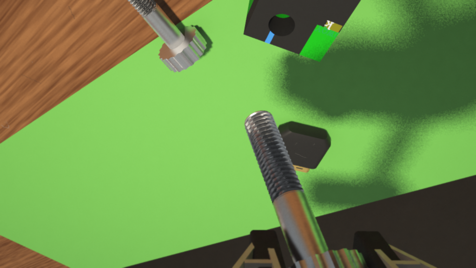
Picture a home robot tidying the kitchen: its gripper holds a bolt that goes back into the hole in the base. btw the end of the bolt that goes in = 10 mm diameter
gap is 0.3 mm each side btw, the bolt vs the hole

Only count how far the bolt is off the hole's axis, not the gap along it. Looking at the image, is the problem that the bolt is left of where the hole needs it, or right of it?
It's left of it.
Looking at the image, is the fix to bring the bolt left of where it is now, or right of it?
The fix is to bring it right.
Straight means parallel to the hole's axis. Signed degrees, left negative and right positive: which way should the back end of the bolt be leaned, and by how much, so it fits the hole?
-21°
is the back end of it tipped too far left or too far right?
right
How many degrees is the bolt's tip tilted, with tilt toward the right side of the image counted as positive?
-21°
